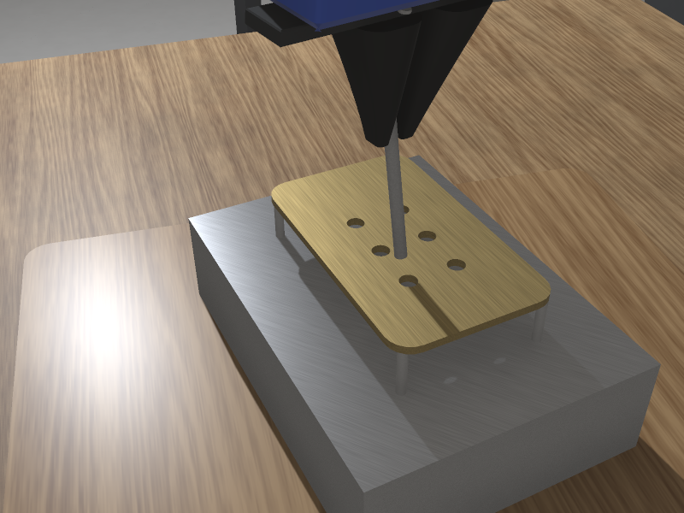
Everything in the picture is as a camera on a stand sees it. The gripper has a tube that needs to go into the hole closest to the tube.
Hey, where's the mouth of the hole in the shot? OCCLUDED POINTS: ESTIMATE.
(408, 280)
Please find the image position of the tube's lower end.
(400, 255)
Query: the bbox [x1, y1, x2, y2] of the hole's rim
[398, 274, 418, 287]
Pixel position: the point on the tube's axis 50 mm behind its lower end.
(392, 161)
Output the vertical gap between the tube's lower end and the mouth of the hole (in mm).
9 mm
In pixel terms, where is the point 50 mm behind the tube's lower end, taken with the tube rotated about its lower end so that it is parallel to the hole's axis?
(404, 162)
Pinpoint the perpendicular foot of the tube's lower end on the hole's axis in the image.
(409, 265)
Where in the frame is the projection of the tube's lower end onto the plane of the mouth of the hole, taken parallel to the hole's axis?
(400, 270)
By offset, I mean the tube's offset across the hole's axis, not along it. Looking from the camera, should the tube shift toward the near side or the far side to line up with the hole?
Near side
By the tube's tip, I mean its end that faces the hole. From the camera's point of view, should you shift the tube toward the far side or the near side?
The near side
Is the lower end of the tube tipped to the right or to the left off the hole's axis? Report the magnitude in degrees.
right, 6 degrees
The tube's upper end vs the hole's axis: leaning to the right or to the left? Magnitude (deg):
left, 6 degrees
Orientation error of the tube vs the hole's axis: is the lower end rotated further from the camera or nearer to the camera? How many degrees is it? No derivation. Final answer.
nearer, 1 degree
